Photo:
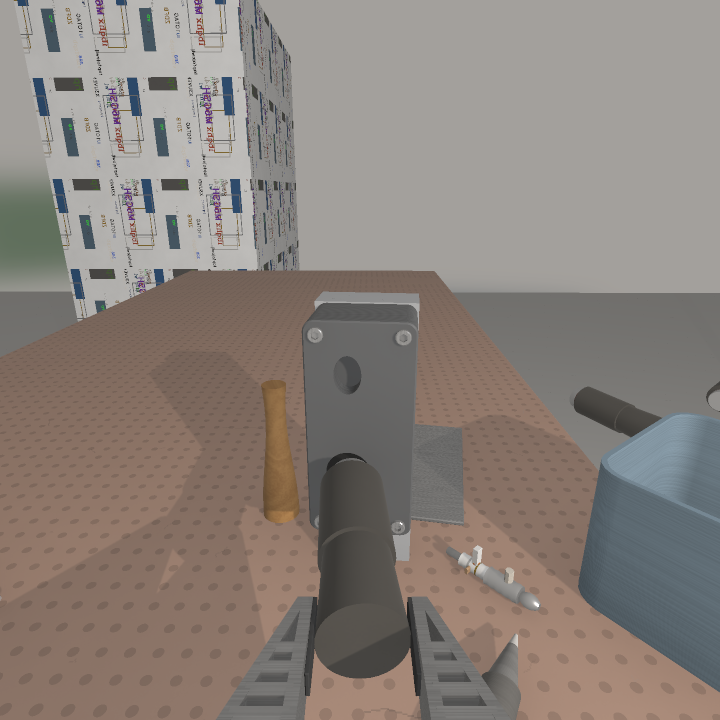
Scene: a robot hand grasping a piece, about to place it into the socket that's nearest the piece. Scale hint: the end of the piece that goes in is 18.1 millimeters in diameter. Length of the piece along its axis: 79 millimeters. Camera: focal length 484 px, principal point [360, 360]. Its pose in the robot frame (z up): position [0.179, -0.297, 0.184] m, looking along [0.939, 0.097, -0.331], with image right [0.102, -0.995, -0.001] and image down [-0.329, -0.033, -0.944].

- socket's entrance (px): [348, 472]
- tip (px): [350, 476]
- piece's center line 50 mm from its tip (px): [357, 563]
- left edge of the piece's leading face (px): [330, 473]
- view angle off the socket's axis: 33°
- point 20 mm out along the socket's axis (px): [341, 500]
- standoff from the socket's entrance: 6 mm
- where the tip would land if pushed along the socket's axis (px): [352, 468]
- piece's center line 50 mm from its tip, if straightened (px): [331, 565]
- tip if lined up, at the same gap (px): [346, 480]
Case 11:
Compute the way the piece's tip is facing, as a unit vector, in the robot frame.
[0.99, 0.16, -0.02]
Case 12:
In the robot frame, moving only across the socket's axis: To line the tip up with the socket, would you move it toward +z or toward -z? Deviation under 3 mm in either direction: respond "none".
none
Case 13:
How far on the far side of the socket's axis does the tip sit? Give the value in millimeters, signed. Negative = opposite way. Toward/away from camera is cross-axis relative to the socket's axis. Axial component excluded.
-2
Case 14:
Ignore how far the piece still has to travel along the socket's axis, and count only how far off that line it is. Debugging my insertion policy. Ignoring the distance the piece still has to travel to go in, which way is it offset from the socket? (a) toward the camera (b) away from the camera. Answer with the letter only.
a
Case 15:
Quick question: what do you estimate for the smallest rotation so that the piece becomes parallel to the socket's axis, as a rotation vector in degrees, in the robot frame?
[0, -1, -9]
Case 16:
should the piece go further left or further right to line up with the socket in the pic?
further left
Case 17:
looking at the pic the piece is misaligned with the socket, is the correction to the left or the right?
to the left
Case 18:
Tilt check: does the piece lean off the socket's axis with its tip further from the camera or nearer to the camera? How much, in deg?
further, 3°
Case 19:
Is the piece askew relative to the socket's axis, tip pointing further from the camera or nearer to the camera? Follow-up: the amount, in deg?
further, 3°
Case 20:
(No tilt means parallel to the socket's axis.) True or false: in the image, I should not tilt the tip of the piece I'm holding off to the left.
True
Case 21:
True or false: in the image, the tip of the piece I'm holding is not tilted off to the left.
False
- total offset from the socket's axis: 3 mm
